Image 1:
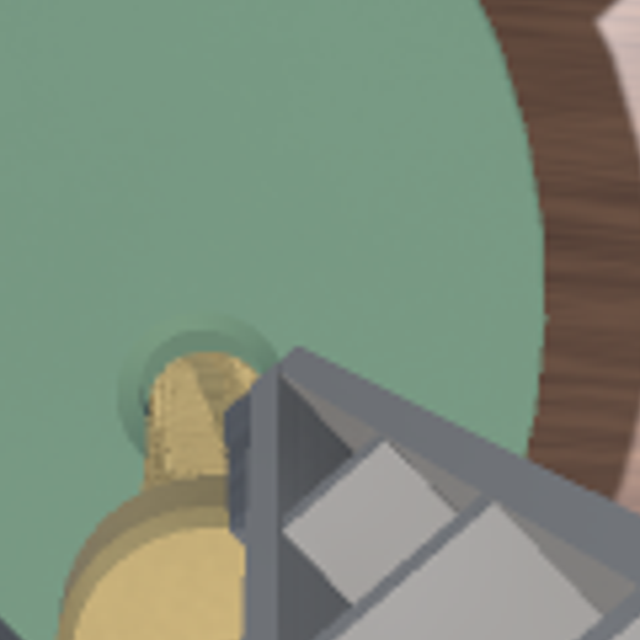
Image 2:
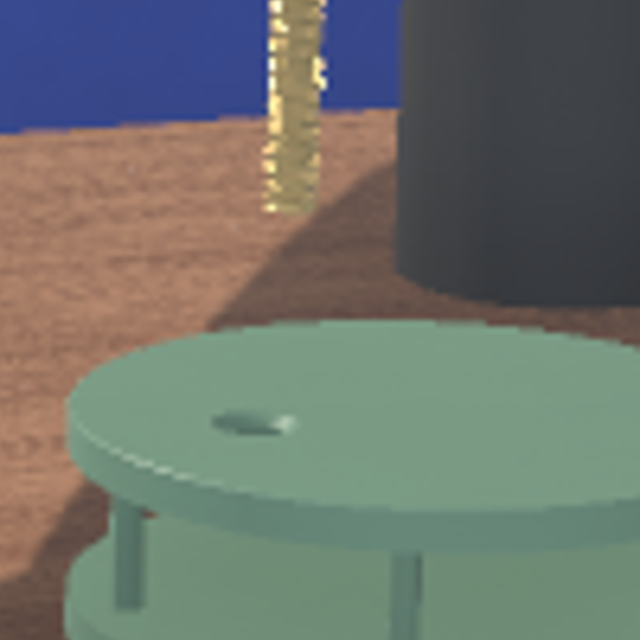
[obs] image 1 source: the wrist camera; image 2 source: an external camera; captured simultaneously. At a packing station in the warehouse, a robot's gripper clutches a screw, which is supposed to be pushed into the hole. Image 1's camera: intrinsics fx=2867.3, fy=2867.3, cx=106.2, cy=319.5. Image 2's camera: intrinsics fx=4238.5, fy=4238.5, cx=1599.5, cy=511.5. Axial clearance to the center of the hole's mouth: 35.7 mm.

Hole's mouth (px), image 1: x=202, y=395
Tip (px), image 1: x=209, y=408
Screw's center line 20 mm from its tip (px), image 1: x=211, y=496
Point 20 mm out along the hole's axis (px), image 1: x=209, y=459
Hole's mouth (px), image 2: x=254, y=423
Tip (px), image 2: x=291, y=208
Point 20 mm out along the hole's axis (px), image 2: x=257, y=298
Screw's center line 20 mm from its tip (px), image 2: x=295, y=78
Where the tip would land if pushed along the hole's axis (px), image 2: x=285, y=434
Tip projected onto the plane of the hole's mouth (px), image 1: x=196, y=302

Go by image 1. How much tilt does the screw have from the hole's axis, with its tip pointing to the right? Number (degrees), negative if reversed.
1.3

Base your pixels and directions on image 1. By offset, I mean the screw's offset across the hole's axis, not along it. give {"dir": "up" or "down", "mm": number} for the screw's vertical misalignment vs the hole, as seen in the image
{"dir": "up", "mm": 7.3}
